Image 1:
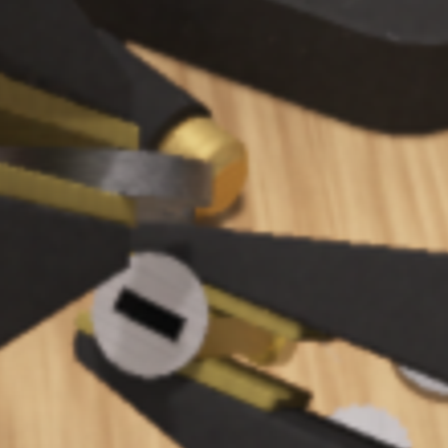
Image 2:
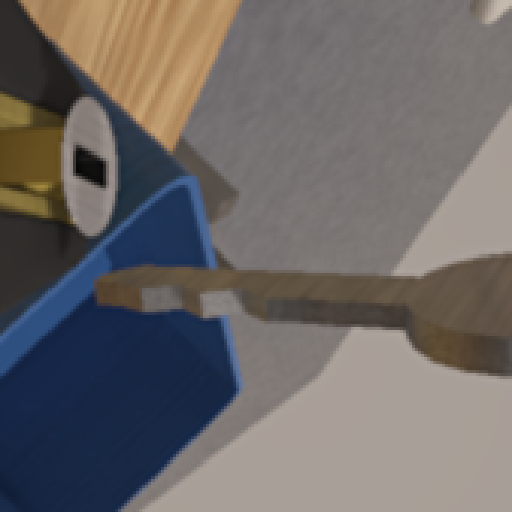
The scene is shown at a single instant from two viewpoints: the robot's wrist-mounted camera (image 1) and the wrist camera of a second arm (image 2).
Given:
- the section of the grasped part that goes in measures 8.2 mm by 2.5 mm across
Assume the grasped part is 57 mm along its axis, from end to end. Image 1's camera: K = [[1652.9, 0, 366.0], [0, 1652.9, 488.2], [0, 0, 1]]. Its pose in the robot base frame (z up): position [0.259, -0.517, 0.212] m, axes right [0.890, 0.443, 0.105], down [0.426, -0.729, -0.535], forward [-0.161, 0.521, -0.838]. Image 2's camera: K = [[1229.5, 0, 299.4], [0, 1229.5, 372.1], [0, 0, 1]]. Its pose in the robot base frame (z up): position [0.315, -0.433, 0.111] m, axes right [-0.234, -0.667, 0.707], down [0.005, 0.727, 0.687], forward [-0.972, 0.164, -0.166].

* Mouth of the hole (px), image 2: [90, 167]
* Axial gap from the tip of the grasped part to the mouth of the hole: 1 mm
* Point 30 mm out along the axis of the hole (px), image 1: [44, 309]
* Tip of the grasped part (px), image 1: [181, 212]
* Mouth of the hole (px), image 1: [149, 314]
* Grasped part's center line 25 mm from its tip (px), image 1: [131, 196]
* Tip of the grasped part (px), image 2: [101, 288]
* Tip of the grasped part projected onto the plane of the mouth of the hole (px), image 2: [90, 288]

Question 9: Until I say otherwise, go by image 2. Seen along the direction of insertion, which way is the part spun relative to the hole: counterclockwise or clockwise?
It's spun counterclockwise.

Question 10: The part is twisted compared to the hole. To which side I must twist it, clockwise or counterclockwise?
Clockwise
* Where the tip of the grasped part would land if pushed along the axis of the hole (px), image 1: [184, 212]
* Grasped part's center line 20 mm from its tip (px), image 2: [279, 296]

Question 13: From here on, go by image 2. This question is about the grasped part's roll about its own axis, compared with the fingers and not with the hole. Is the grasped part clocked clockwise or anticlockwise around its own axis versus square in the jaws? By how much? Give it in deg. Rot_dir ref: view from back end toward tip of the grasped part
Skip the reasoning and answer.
0 degrees
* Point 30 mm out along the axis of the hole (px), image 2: [376, 165]

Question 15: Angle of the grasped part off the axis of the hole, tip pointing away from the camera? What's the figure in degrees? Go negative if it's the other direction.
7

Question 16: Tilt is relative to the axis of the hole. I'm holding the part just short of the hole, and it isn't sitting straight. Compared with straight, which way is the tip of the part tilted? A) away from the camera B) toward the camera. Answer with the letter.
A

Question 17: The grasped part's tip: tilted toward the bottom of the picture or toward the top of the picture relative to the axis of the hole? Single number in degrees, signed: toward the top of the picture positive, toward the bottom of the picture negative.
1

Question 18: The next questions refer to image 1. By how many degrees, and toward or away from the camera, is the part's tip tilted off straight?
8 degrees, away from the camera.

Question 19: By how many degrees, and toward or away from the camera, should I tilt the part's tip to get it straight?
8 degrees, toward the camera.
